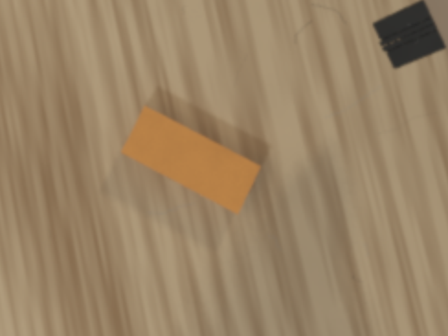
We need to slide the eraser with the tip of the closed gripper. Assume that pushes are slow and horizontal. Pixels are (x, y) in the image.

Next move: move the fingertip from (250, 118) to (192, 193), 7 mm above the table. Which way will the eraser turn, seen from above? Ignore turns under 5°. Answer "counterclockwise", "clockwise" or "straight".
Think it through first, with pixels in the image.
In the image, it goes mostly down.
The center of mass is at (190, 159).
The push's line passes right of the center of mass.
Pushing down, right of the center of mass, turns it clockwise.
Answer: clockwise
